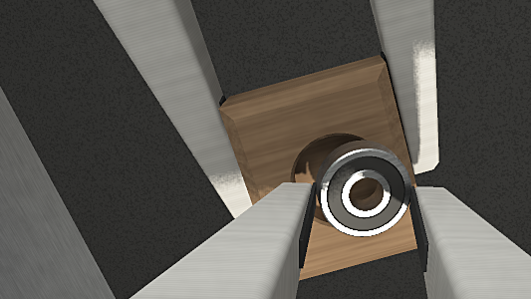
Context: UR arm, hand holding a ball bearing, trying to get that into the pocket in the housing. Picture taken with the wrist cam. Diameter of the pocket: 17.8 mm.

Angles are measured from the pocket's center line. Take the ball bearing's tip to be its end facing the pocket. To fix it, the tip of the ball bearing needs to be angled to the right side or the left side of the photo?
It needs to be angled to the right side.

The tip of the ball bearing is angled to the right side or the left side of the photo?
It is angled to the left side.

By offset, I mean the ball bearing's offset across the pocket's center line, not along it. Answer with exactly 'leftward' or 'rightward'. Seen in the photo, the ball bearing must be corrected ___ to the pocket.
leftward

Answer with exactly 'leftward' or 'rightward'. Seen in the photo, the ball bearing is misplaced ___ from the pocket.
rightward

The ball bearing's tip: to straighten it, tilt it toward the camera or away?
Away, by 4°.

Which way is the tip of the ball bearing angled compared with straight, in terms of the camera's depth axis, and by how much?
Toward the camera, 4°

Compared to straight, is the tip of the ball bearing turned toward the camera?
Yes
